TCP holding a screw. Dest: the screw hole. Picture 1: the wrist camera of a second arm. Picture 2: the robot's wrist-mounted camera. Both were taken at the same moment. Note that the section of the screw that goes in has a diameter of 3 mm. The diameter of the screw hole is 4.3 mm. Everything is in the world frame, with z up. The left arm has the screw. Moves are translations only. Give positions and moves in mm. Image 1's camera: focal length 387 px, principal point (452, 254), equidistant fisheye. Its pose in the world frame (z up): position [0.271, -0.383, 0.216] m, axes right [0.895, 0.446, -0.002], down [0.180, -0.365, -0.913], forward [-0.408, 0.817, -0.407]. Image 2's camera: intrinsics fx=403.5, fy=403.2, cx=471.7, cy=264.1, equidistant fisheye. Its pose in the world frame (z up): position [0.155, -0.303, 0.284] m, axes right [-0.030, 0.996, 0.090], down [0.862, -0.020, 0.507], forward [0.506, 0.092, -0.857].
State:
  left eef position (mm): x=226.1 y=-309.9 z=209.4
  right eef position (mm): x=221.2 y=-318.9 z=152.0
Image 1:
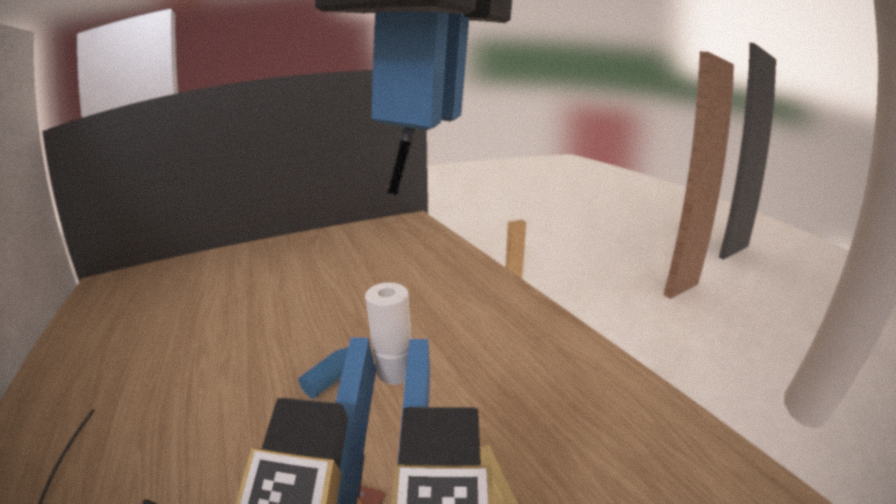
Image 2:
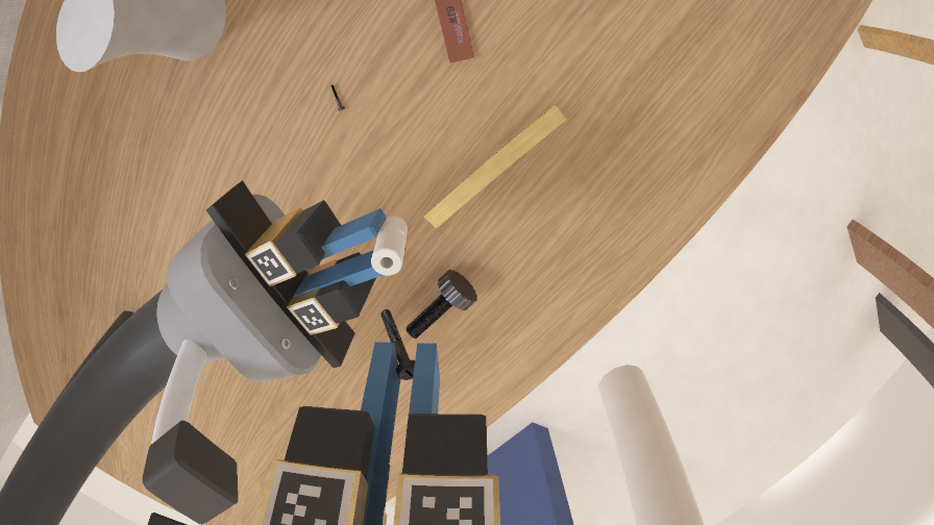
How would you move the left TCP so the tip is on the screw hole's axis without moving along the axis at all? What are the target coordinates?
x=224.0 y=-311.9 z=209.4
